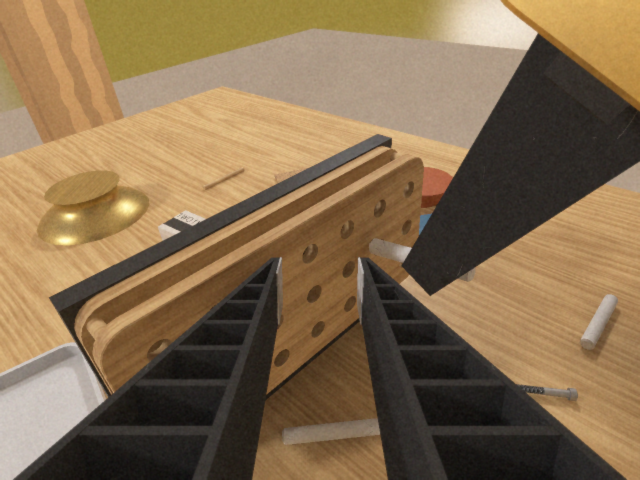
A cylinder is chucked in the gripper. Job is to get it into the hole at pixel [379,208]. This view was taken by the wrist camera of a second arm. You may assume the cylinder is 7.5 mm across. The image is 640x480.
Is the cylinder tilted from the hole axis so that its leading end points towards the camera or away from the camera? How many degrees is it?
Towards, 3°
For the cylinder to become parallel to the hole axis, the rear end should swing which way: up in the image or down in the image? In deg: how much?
Down, 9°
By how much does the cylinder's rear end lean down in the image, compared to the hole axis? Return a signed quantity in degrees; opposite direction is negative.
-9
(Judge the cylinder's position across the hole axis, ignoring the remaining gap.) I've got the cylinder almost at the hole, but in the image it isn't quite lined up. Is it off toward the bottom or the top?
bottom
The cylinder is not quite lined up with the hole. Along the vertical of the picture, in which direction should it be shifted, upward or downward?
Upward
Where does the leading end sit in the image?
(371, 245)
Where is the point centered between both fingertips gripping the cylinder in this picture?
(426, 271)
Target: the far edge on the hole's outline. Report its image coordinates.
(384, 210)
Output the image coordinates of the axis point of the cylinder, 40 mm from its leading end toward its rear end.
(454, 268)
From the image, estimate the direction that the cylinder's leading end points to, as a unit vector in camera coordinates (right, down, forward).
[-0.79, -0.23, 0.56]
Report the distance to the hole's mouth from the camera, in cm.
20.2 cm
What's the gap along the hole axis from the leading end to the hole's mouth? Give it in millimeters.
2.3 mm
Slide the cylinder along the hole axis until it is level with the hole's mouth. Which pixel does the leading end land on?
(368, 243)
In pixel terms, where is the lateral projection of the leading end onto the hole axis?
(383, 210)
